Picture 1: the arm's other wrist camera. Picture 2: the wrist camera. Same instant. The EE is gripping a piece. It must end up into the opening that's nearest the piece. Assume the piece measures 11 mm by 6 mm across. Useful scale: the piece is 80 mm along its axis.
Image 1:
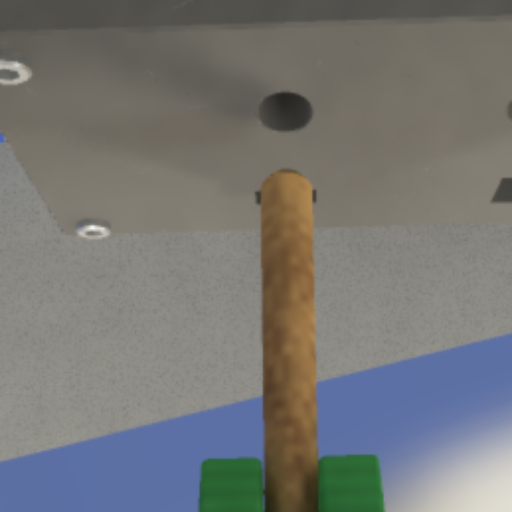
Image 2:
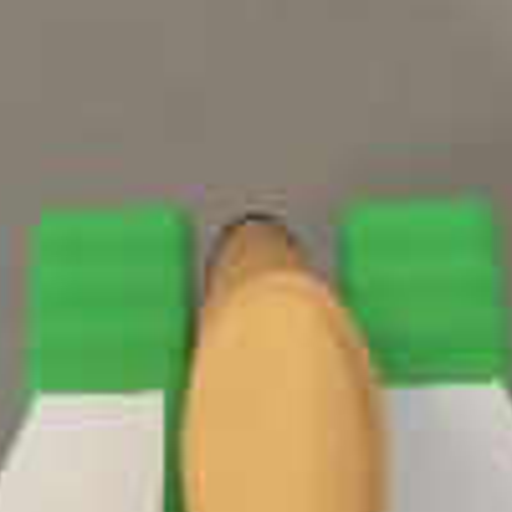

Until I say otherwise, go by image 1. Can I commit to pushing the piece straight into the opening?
Yes. It's lined up and straight, so push it straight in.
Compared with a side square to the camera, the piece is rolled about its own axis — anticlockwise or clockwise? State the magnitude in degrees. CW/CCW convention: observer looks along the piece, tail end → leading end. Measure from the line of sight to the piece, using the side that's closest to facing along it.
0 degrees
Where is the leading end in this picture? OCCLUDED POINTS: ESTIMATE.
(286, 183)
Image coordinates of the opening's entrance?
(284, 113)
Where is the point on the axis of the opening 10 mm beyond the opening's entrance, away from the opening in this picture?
(287, 195)
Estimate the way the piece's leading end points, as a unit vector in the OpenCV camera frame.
[-0.01, -0.99, 0.17]
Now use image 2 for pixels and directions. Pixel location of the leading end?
(259, 319)
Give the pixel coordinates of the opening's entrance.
(258, 312)
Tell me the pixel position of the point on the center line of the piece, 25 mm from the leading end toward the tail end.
(264, 347)
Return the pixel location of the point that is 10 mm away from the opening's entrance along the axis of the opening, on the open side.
(258, 322)
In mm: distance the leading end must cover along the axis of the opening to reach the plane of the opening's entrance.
8.5 mm
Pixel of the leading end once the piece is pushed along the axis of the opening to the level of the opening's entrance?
(259, 311)
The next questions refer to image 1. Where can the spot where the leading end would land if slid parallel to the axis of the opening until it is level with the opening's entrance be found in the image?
(284, 114)
